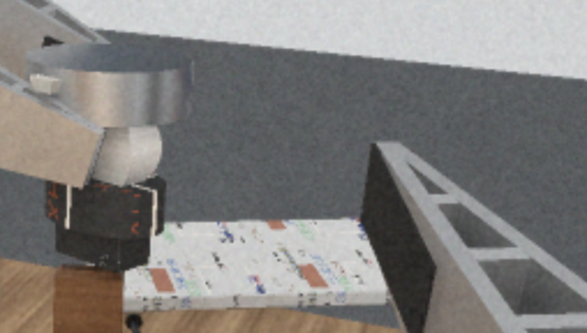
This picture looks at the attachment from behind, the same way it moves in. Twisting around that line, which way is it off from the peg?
Clockwise.
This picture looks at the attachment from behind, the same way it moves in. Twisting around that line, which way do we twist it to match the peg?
Counterclockwise.
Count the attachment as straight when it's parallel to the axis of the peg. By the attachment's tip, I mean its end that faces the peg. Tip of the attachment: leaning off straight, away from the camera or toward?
Toward
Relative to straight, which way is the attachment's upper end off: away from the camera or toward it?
Its upper end is off away from the camera.
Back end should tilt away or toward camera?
toward
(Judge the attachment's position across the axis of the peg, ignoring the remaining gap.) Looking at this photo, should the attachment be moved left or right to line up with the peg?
It should be moved left.
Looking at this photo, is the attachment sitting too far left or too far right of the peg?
It's sitting too far right.
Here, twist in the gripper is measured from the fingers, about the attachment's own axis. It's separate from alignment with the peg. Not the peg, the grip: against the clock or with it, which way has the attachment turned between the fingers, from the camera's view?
with
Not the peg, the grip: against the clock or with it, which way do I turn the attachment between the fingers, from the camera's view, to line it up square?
against
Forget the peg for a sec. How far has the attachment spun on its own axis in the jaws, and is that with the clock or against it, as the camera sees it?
21 degrees with the clock
